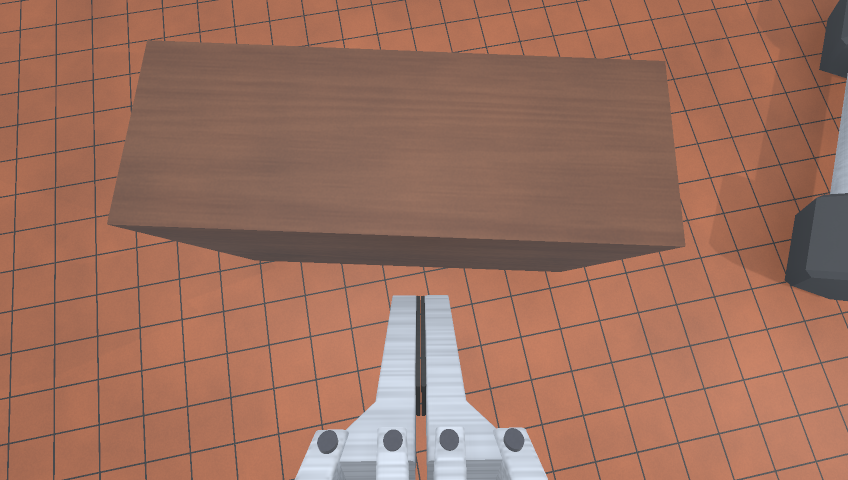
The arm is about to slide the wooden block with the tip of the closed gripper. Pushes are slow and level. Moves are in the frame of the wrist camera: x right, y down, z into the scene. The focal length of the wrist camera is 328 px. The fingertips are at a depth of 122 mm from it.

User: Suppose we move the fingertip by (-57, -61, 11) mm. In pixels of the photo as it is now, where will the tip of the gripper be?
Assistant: (281, 154)

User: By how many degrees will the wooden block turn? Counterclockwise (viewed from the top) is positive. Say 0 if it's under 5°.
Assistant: -23
